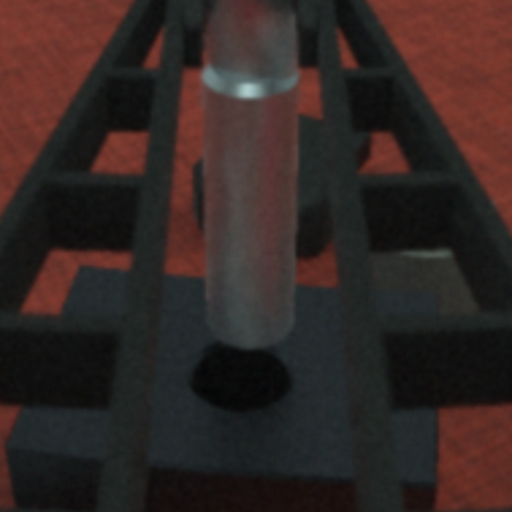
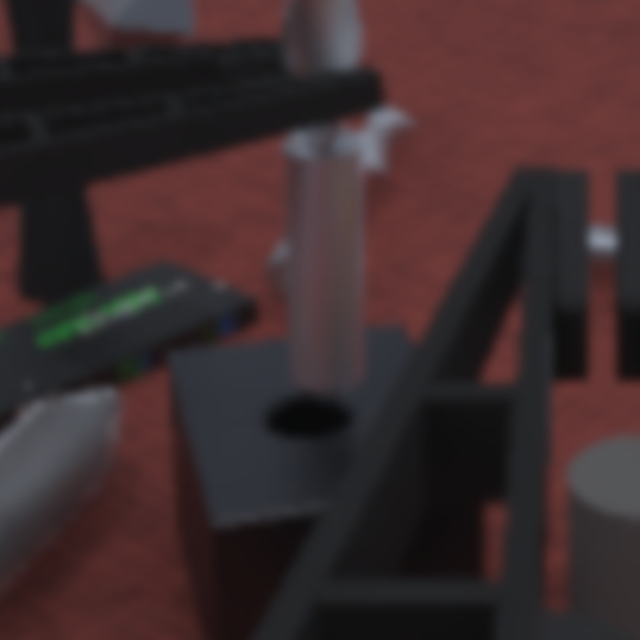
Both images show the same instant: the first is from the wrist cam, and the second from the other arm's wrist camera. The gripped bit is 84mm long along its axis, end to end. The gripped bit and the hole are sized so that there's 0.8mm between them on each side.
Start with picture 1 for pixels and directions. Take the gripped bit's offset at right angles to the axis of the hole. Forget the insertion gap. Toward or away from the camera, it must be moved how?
Toward the camera

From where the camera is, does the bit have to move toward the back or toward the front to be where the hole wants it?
front

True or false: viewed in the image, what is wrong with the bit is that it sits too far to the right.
True

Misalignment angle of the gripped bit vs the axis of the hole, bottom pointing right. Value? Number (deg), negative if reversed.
0
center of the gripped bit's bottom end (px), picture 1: (250, 327)
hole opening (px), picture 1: (240, 373)
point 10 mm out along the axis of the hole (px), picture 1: (240, 314)
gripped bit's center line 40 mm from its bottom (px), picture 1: (250, 47)
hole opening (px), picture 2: (308, 415)
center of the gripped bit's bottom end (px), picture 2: (327, 380)
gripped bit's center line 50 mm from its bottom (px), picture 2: (321, 53)
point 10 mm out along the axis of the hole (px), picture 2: (306, 353)
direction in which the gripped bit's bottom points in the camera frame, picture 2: [-0.02, 0.95, 0.30]
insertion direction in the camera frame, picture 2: [-0.01, 0.95, 0.30]
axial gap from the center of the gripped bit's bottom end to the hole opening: 5.7 mm
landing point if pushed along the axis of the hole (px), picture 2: (328, 415)
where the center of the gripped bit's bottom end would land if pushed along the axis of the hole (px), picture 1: (250, 360)
